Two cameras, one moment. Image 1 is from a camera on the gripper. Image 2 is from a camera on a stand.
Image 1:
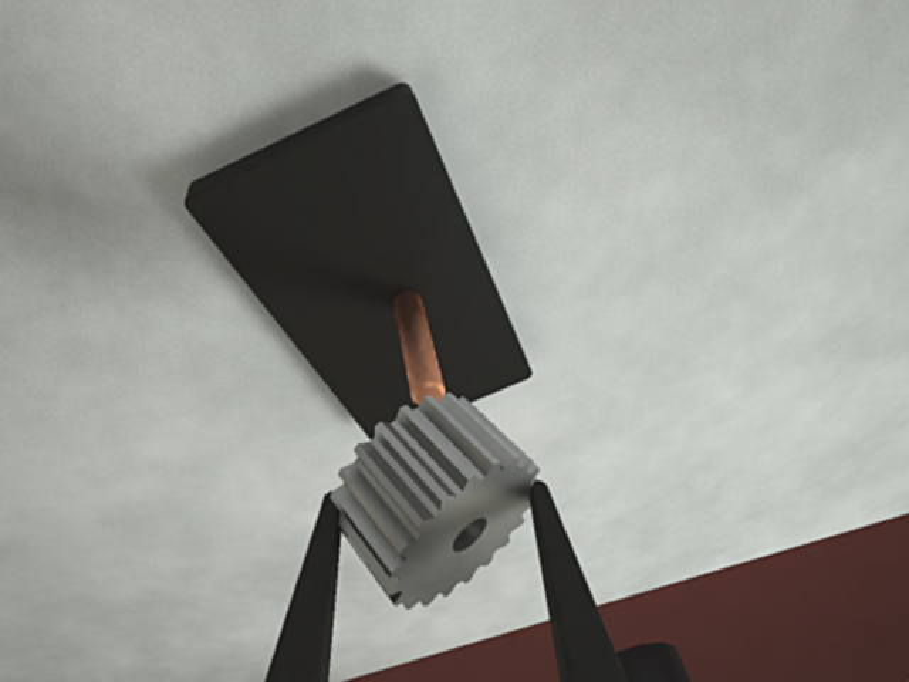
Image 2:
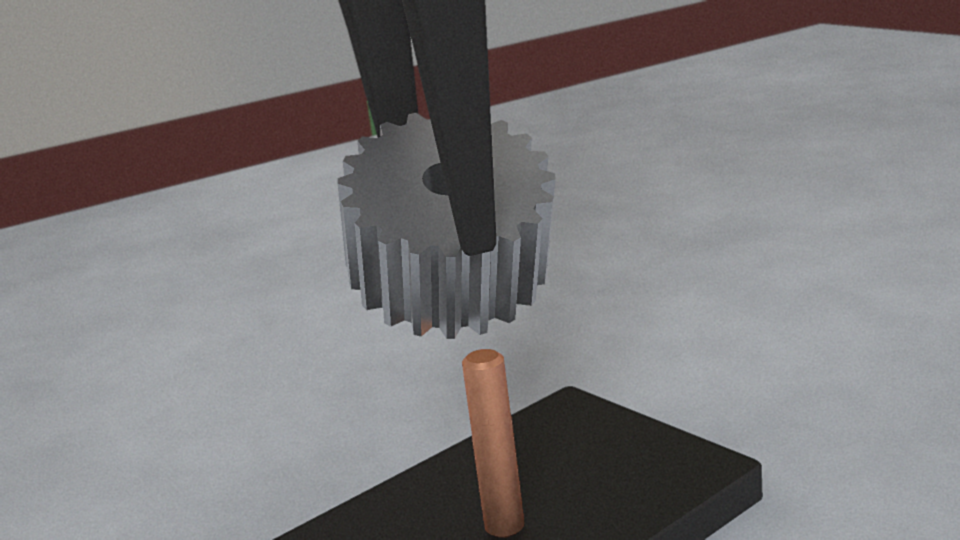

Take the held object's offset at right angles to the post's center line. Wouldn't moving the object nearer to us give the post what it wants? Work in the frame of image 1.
Yes
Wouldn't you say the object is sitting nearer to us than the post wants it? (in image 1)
No
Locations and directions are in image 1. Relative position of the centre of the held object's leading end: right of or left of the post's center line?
left
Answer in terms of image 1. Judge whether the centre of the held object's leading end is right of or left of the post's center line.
left
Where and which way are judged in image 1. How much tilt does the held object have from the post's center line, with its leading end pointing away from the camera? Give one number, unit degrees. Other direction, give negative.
-4
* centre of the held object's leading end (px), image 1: (408, 465)
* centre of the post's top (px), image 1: (428, 396)
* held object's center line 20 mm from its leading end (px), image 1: (464, 529)
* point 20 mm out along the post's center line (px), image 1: (443, 460)
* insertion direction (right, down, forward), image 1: [-0.19, -0.64, 0.75]
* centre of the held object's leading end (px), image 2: (447, 261)
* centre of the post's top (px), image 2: (482, 355)
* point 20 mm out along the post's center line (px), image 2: (469, 260)
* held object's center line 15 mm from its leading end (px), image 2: (447, 205)
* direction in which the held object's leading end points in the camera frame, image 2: [-0.02, 0.68, 0.73]
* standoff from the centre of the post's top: 18 mm
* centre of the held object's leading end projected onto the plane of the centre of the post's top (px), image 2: (458, 344)
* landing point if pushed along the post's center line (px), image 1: (398, 407)
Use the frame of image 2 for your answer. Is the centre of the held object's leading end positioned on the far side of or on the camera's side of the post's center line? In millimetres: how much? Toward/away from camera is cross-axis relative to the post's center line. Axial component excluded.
far side, 7 mm
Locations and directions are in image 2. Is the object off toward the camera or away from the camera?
away from the camera
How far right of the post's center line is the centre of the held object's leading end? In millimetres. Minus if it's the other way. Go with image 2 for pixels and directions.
-4
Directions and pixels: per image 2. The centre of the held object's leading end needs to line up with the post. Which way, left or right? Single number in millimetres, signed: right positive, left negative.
4
